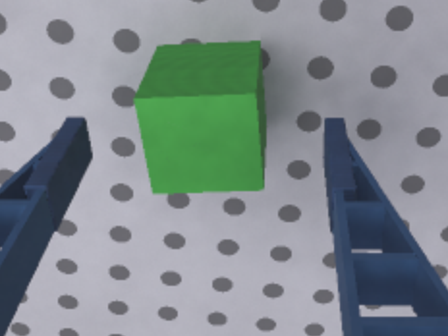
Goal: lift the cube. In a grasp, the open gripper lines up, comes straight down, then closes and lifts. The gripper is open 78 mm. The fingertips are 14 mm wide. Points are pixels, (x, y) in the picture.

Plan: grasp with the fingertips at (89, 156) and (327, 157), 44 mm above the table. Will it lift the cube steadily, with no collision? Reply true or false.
false
